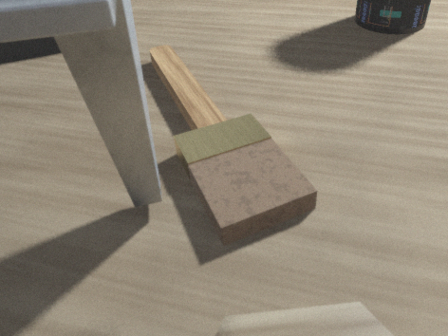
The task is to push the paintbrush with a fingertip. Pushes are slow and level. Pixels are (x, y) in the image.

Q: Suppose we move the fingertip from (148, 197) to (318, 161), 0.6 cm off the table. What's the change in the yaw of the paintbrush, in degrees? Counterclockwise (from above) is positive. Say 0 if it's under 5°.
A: 33
